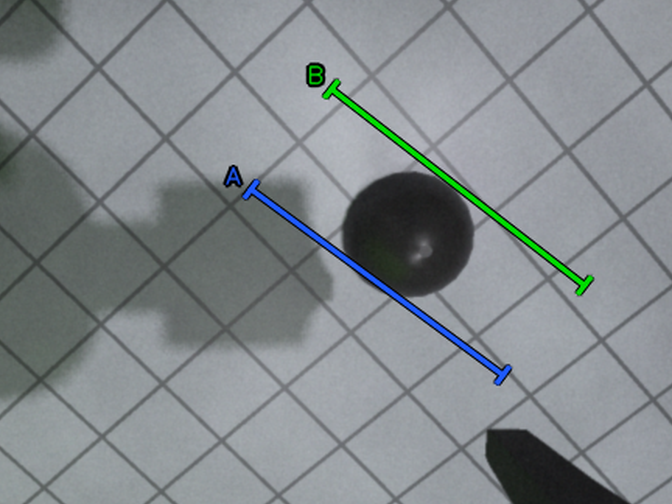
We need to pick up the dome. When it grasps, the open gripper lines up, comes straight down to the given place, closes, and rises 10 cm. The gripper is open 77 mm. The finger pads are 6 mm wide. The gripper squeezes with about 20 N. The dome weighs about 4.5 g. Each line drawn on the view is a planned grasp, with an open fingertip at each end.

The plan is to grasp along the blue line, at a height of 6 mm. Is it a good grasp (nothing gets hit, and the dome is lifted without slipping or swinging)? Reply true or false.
false
